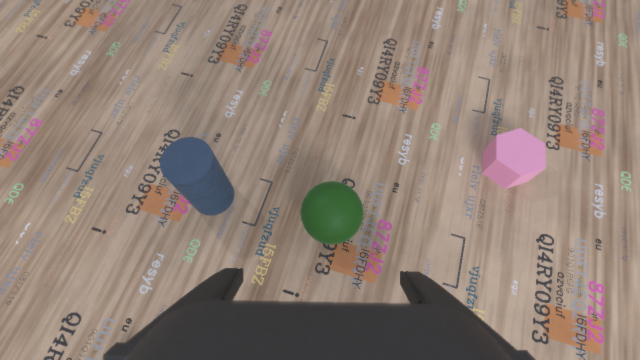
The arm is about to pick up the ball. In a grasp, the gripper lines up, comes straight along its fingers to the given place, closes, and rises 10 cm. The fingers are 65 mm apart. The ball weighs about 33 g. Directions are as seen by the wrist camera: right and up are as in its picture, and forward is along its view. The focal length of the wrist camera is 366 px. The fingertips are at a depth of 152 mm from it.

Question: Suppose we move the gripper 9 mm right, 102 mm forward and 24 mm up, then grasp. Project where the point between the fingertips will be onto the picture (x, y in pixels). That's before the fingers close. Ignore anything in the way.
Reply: (333, 202)

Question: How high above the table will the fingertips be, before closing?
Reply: 46 mm

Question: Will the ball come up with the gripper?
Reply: No

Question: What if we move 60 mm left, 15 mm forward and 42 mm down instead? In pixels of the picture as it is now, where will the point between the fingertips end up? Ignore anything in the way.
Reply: (191, 359)

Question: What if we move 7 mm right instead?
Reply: (338, 275)

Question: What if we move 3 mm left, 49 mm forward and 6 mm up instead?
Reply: (316, 242)

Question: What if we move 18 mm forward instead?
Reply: (321, 265)
